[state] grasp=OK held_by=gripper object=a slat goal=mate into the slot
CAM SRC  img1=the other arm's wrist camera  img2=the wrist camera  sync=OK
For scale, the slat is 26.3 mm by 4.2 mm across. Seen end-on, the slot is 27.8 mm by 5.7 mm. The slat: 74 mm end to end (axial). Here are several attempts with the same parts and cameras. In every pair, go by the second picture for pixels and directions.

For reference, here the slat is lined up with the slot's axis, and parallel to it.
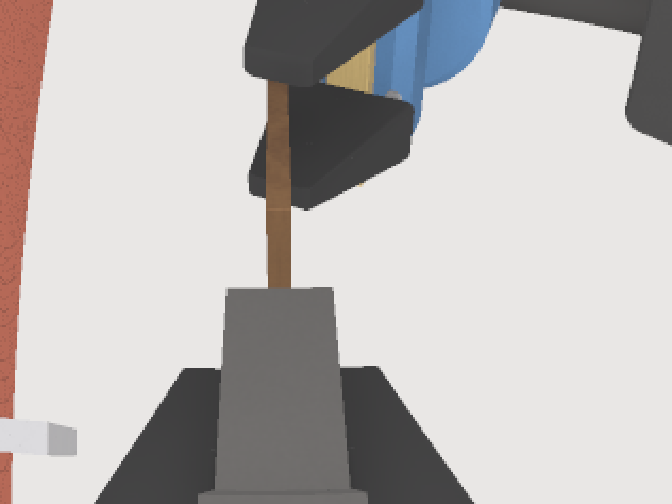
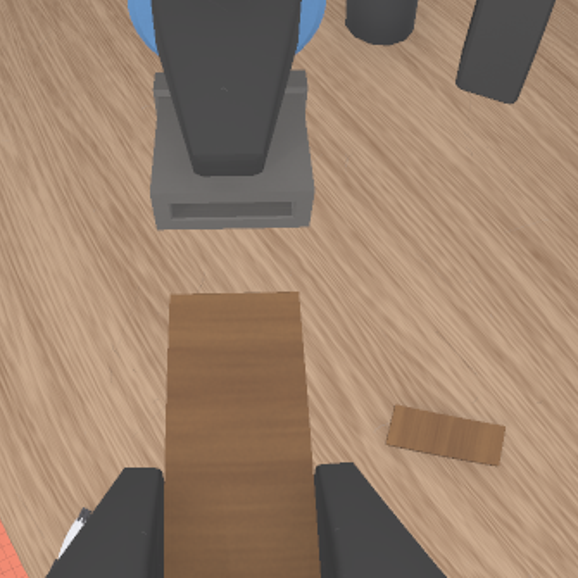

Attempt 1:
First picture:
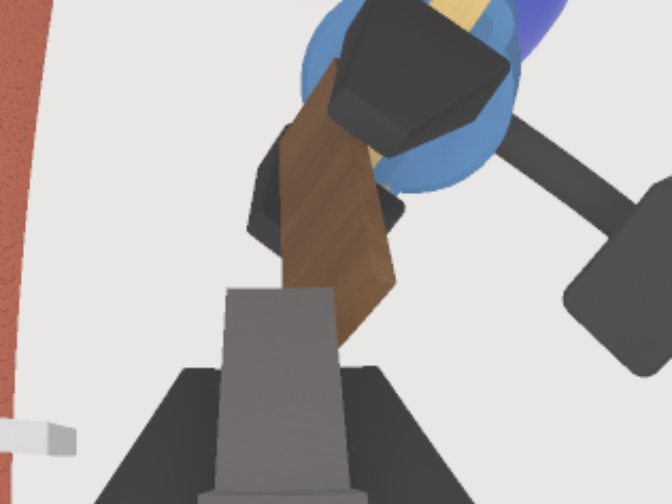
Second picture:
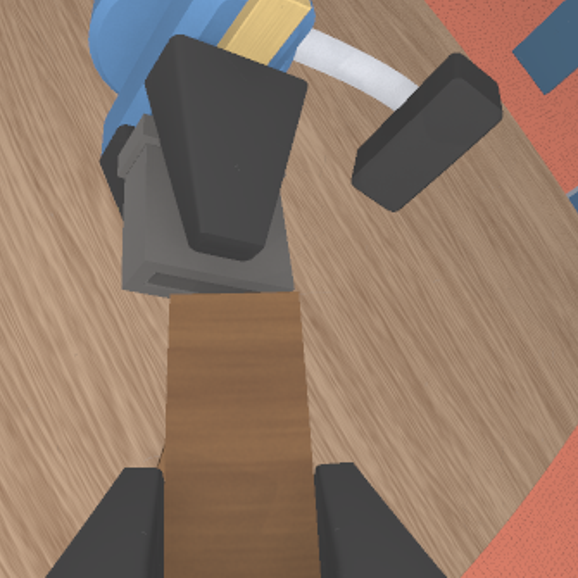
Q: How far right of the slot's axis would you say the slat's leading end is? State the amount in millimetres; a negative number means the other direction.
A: 5.2
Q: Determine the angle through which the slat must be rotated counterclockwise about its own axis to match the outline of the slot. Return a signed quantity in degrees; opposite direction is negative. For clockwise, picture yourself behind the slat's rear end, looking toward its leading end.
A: -30
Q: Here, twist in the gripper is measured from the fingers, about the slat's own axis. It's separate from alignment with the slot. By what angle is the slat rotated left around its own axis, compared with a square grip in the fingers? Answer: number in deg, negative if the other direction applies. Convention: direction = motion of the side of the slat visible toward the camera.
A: 0
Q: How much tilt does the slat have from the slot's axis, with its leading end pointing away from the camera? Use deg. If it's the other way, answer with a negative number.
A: 2
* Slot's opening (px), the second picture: [209, 290]
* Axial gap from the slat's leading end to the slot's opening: 5.7 mm

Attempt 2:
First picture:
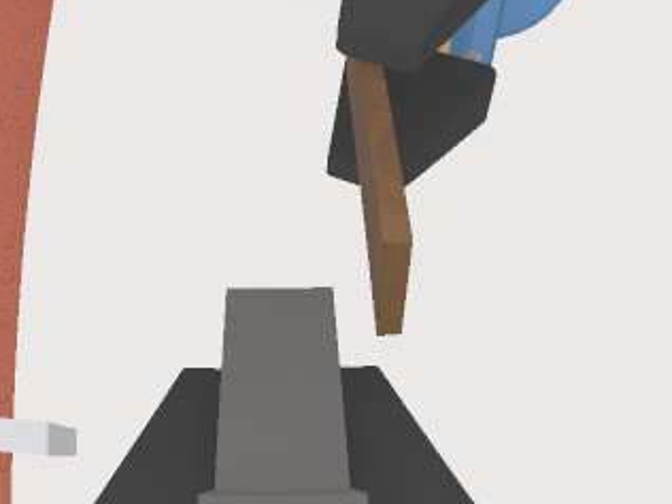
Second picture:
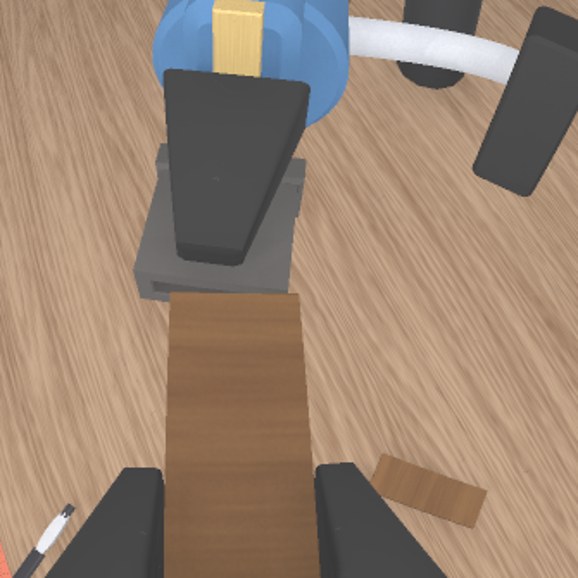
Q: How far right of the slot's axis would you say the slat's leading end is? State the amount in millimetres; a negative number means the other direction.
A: 5.3
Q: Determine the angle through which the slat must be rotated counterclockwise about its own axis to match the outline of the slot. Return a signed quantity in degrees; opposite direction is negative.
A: 3
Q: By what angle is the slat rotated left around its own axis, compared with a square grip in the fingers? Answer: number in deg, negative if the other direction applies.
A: -4
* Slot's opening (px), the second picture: [210, 295]
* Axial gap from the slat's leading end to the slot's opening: 8.7 mm

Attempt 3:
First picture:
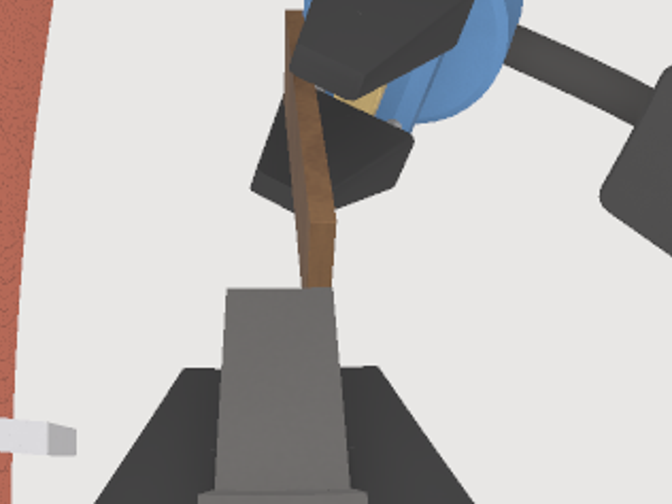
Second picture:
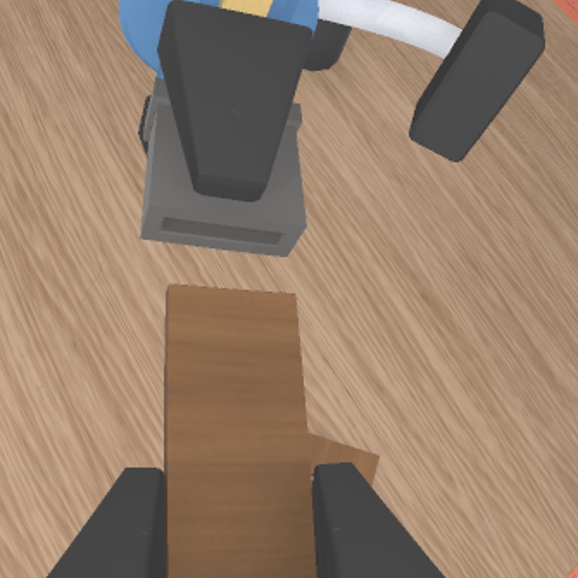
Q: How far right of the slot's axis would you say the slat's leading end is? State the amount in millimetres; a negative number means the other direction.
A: 1.7
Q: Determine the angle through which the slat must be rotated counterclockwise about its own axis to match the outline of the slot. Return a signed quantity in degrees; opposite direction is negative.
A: -1
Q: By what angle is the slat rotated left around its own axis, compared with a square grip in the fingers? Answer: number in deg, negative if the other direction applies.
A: -15
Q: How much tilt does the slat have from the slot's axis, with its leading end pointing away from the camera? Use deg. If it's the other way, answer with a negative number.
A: -2
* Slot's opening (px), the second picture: [222, 233]
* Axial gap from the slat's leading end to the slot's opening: 18.9 mm

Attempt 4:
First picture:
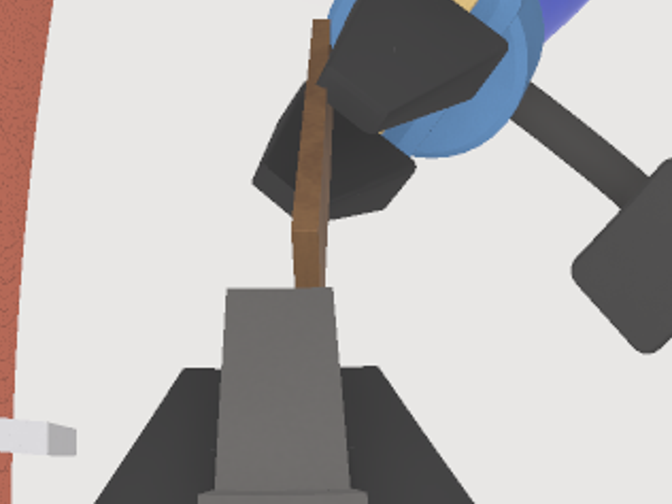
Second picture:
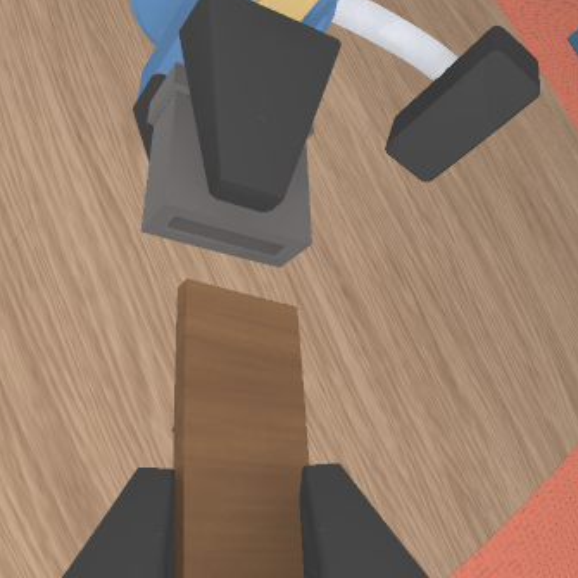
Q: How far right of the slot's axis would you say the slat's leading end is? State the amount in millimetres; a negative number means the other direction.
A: 2.9
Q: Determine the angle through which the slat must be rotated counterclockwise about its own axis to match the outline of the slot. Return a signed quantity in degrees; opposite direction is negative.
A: 3
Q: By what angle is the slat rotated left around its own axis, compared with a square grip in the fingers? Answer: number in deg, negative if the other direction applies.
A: -31
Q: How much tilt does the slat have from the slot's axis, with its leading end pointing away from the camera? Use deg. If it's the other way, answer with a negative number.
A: 5
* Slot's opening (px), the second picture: [227, 238]
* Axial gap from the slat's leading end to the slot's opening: 15.7 mm
